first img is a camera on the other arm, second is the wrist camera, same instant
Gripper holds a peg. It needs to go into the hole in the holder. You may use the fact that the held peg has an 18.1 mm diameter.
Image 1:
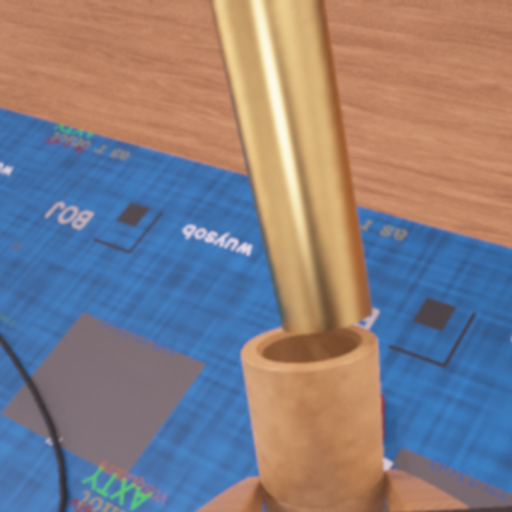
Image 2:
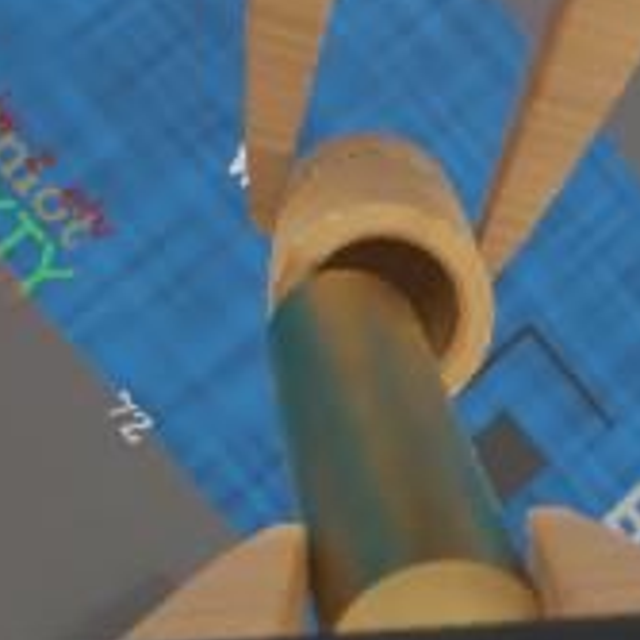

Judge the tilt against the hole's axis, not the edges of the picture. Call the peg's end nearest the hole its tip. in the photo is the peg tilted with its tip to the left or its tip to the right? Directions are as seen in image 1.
right
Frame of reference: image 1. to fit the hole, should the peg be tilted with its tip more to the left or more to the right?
left
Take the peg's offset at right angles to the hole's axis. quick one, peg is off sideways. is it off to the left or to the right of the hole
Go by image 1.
to the right
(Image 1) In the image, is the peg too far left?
No
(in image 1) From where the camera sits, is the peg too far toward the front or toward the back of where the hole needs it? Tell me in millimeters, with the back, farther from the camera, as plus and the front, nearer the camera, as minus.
+3.4 mm
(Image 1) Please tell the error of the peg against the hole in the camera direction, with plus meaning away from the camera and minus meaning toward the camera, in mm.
+3.4 mm
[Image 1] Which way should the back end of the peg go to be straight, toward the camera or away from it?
Toward the camera, by 2°.
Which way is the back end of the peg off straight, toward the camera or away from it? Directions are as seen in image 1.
Away from the camera, by 2°.
